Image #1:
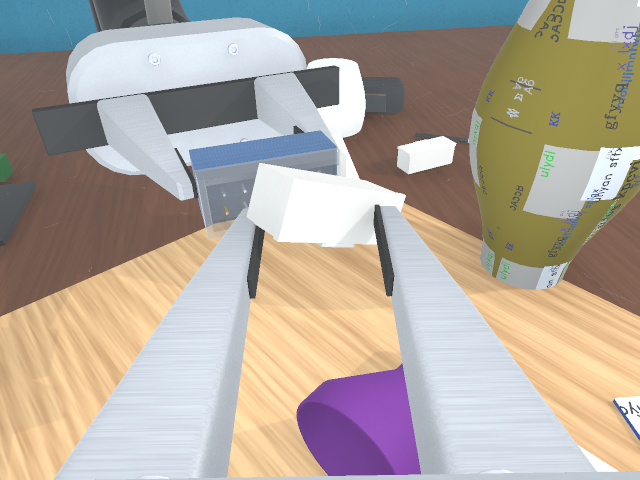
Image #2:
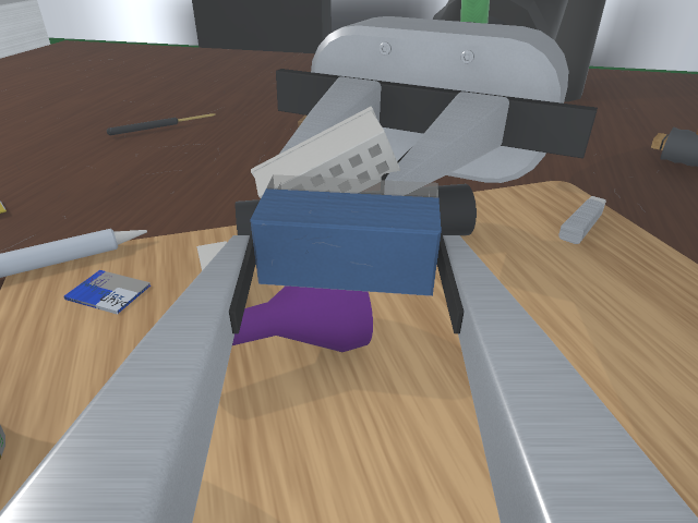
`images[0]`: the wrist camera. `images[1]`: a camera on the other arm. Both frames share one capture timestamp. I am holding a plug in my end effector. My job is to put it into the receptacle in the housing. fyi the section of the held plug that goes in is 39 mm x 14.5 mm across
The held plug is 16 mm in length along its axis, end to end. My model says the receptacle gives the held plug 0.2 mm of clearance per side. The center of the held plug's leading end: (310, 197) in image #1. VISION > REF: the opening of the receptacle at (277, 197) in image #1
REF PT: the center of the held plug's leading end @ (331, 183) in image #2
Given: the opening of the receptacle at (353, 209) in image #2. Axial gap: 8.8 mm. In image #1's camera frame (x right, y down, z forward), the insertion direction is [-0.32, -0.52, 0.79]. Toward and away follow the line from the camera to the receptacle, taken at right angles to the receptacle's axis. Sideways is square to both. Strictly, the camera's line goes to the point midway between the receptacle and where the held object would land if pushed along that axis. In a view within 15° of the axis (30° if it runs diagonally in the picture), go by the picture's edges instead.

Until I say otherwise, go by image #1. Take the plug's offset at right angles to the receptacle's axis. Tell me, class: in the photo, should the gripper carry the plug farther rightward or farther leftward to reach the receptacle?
It should carry it farther leftward.

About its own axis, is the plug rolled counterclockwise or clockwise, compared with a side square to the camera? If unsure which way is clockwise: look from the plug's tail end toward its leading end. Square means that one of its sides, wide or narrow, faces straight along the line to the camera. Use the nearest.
Counterclockwise

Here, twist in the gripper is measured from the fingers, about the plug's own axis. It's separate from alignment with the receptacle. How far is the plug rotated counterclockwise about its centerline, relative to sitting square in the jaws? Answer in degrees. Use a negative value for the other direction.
-21

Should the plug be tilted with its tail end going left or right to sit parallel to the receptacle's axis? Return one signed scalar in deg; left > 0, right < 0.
19

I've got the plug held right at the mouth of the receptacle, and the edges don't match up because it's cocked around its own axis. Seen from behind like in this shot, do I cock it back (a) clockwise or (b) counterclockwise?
b
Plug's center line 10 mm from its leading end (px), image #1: (333, 208)
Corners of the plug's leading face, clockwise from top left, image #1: (258, 162), (365, 180), (351, 225), (245, 218)
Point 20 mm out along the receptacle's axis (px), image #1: (297, 231)
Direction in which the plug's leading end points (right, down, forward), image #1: [-0.62, -0.37, 0.69]
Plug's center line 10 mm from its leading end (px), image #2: (324, 167)
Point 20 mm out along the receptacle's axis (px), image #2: (360, 177)
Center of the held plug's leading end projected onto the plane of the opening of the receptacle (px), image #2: (327, 198)
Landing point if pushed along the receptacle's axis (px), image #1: (301, 184)

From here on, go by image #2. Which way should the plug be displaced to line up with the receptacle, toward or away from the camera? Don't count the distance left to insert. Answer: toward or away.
away
